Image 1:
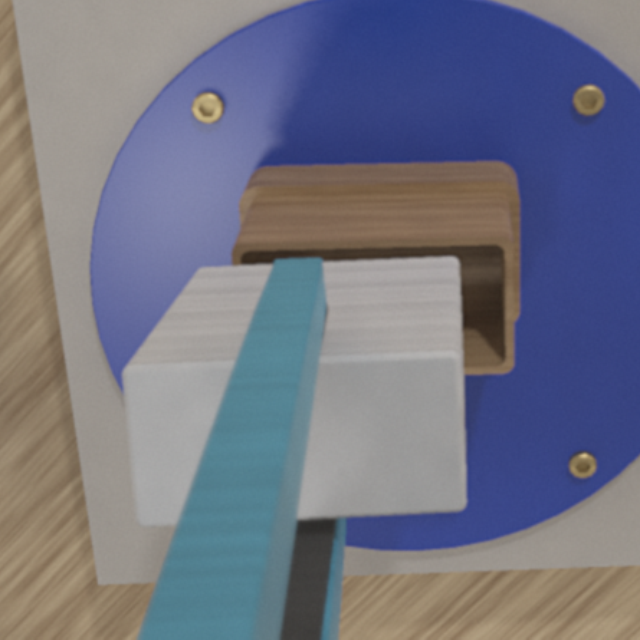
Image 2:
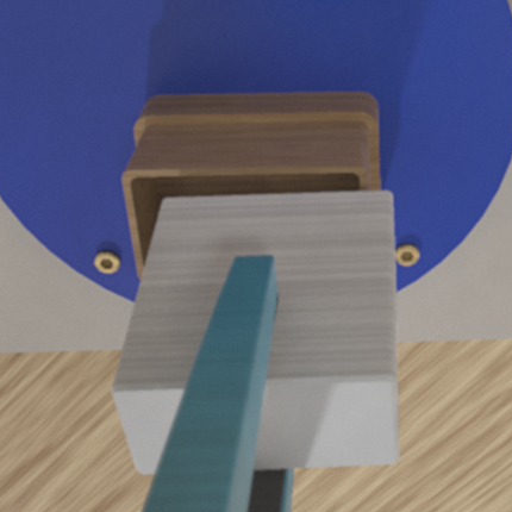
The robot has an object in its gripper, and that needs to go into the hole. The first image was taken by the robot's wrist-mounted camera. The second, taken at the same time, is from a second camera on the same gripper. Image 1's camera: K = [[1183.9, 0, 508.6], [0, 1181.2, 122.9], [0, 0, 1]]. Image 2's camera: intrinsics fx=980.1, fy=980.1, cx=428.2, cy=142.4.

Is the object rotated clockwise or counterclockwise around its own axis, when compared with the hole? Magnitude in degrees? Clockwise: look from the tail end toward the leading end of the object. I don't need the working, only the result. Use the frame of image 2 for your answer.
Counterclockwise, 1.0°

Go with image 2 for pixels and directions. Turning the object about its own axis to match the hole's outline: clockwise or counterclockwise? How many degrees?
Clockwise, 1.0°

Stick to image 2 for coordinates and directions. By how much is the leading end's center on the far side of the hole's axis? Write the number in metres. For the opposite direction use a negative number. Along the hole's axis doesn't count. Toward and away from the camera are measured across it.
-0.0019

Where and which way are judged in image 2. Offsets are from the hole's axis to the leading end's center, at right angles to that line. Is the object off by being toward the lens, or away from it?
Toward the lens, 1.9 mm.

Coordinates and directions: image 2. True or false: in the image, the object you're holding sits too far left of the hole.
False

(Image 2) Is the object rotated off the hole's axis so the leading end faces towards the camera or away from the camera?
Towards

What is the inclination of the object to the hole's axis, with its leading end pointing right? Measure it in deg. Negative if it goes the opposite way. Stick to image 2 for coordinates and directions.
-2.0

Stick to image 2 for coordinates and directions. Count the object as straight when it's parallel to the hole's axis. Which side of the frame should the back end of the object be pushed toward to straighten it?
Left

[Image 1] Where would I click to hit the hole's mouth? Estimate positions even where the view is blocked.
[375, 310]

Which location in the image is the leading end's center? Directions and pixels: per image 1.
[332, 325]

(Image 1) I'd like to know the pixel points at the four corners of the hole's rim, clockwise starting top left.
[239, 250], [505, 244], [506, 366], [250, 373]

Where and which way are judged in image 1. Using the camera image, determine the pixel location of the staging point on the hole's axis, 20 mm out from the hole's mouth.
[367, 374]

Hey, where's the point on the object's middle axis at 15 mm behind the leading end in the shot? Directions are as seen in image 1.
[321, 359]

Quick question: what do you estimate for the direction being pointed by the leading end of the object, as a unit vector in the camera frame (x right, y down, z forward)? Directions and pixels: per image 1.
[-0.05, -0.17, 0.99]

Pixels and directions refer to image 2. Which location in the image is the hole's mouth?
[249, 226]

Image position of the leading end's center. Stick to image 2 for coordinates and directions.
[283, 235]

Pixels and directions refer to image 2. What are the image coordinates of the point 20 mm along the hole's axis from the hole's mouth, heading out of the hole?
[236, 288]

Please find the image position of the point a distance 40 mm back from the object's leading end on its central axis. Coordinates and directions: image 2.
[262, 412]

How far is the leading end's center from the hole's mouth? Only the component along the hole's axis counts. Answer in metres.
0.0042 m

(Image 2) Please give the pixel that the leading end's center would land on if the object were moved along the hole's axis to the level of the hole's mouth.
[285, 223]

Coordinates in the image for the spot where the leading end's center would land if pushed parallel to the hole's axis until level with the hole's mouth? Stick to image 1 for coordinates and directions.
[334, 312]
